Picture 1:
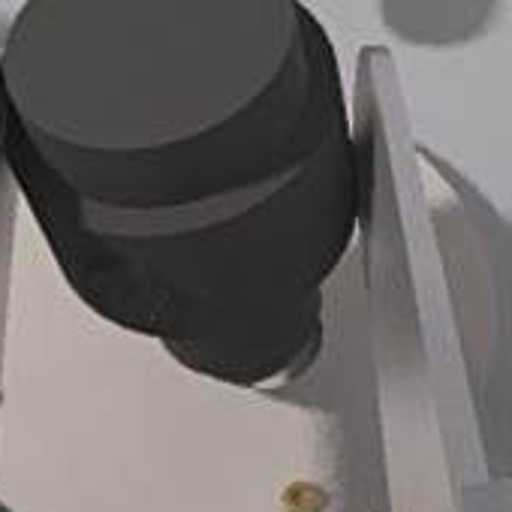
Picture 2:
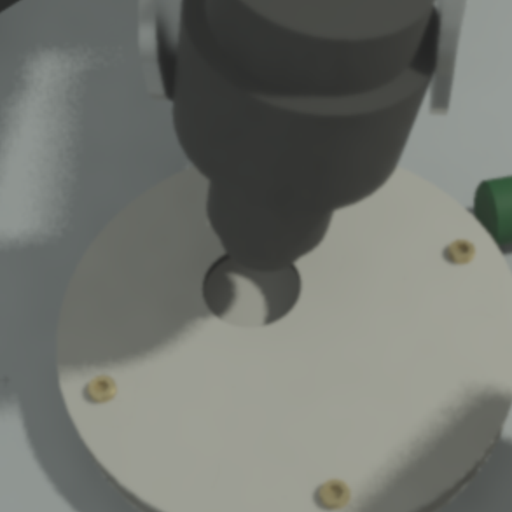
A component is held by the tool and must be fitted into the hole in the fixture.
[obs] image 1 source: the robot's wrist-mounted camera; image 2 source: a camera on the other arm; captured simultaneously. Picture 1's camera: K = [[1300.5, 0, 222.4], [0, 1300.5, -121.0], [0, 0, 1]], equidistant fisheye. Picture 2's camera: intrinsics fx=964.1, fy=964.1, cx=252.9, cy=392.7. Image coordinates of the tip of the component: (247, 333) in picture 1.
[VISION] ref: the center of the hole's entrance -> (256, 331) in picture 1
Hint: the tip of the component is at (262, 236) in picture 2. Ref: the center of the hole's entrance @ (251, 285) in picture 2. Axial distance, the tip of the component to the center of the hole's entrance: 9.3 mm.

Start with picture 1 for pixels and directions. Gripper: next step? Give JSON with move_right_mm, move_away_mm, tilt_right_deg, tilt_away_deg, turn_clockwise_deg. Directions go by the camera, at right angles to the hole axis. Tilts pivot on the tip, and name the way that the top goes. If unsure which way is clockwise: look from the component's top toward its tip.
{"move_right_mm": 1.4, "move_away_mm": 6.0, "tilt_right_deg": 11, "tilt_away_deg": 1, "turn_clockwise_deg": 0}
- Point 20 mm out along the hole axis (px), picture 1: (261, 261)
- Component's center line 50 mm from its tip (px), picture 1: (176, 124)
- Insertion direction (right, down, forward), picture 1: [-0.01, 0.78, 0.63]
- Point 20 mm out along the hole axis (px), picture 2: (245, 224)
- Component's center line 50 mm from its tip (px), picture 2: (307, 44)
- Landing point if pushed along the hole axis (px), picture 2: (264, 264)
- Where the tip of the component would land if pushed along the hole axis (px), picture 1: (245, 364)
